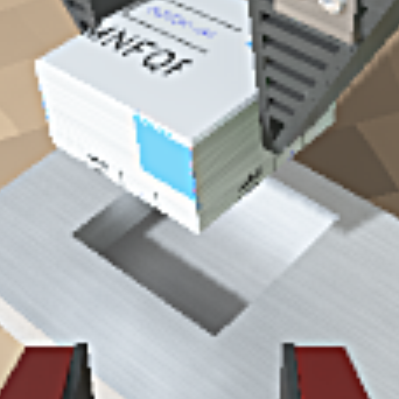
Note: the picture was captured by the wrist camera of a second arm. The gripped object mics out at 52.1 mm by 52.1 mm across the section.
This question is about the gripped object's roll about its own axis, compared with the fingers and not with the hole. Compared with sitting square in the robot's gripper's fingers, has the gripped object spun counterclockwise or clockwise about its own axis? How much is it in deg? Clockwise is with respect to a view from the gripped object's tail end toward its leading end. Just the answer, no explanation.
clockwise, 1 deg
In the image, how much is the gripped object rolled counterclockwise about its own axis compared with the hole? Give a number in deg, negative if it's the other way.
-1
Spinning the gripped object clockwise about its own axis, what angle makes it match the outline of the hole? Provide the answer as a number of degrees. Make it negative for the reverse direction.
-1
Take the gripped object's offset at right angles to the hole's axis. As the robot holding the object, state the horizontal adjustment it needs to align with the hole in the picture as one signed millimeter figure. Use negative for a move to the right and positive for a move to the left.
-2.0 mm
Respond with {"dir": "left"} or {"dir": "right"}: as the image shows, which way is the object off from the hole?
{"dir": "left"}
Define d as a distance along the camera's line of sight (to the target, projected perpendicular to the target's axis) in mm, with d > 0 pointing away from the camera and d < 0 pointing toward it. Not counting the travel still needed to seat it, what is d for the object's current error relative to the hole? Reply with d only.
6.2
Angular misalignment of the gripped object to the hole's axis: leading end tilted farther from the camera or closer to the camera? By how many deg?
closer, 1 deg
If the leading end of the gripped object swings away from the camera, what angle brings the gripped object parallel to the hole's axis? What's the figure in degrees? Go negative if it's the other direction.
+1
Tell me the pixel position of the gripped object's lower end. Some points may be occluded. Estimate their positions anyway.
(193, 133)
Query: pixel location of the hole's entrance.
(205, 225)
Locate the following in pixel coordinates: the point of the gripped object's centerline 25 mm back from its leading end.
(186, 54)
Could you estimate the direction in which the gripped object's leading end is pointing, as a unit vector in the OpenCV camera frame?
[0.04, 0.67, 0.74]
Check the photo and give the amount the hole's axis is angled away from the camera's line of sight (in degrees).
43 deg
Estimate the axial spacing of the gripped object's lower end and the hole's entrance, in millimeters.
28.7 mm
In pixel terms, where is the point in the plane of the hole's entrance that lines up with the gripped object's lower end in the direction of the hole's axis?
(197, 209)
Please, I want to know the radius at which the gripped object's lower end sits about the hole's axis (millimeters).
6.5 mm
